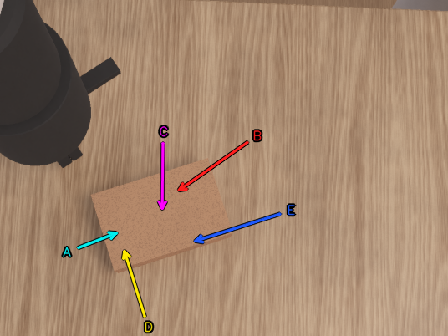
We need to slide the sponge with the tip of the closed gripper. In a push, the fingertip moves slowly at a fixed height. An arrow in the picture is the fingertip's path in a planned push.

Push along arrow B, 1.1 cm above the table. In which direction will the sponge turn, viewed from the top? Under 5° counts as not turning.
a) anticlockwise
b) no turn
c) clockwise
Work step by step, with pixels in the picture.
The push goes from (247, 142) to (179, 190).
In the picture, it goes mostly left.
The center of mass is at (162, 216).
The push's line passes above the center of mass.
Pushing left, above the center of mass, turns it counterclockwise.
Answer: a
